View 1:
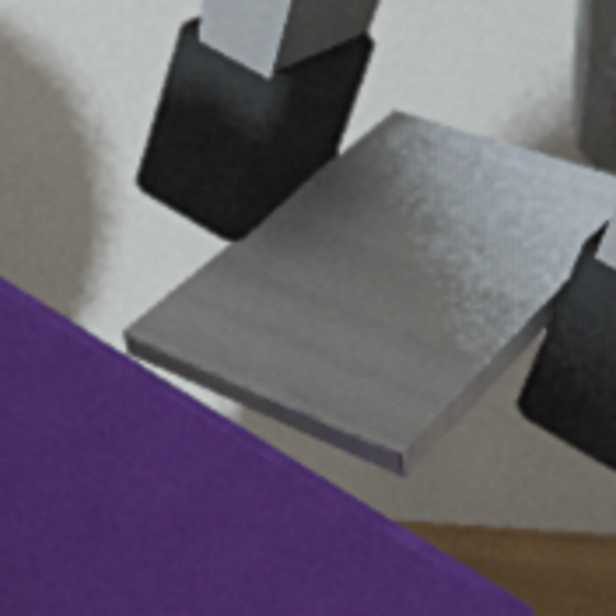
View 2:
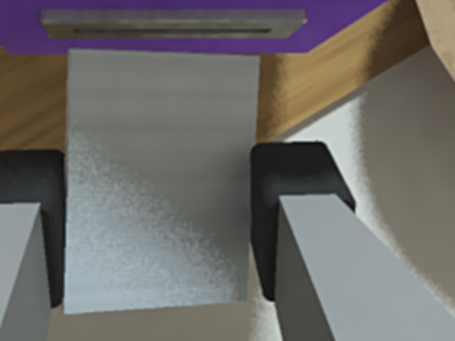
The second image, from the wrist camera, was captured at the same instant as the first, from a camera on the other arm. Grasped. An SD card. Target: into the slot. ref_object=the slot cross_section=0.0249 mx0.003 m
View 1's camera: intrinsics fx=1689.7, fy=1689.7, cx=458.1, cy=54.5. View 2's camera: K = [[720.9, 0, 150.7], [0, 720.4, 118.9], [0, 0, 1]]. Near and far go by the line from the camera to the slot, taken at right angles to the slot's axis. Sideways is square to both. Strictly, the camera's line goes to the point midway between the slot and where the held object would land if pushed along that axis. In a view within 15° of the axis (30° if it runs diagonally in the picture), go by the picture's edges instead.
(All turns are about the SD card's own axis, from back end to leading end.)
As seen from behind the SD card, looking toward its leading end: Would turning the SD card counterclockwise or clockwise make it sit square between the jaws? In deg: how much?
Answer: counterclockwise, 17 degrees
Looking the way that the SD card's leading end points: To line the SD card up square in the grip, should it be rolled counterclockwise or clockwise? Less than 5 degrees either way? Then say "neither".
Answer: counterclockwise
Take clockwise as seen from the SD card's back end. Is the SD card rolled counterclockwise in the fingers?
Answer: no
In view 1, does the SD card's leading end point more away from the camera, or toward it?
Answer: toward
